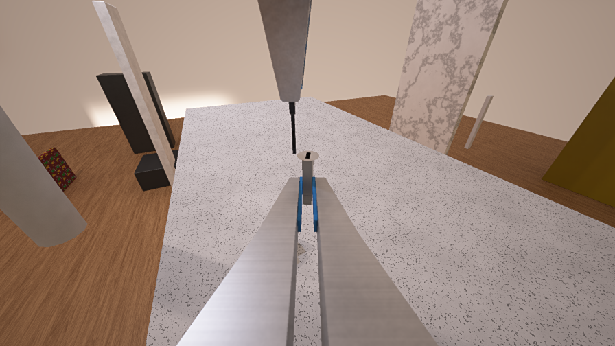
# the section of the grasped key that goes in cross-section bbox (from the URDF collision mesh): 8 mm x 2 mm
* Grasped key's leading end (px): (294, 152)
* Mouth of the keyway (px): (308, 155)
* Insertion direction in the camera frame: [0.00, 0.85, 0.53]
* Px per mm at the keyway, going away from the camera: 0.7
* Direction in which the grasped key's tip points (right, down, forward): [0.00, 0.83, 0.56]
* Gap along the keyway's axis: 1.4 mm
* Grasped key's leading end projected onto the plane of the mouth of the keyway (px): (294, 154)
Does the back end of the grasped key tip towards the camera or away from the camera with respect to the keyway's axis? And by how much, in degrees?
Towards, 2°
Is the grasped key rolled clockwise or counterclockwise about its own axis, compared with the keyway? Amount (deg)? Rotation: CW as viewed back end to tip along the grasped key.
Hard to tell from this view: probably between 7° clockwise and 30° counterclockwise. A closer look or another angle would help.
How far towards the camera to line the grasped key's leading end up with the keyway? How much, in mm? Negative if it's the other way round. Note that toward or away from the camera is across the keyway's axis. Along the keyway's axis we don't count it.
1.5
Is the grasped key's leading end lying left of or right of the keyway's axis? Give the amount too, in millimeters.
Left, 8.5 mm
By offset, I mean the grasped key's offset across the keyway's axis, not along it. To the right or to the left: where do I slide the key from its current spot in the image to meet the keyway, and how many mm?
To the right, 8.5 mm
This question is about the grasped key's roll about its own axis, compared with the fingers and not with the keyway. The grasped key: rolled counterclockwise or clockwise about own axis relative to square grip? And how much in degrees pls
Hard to tell from this view: somewhere between 5° clockwise and 32° counterclockwise. A closer look or another angle would help.
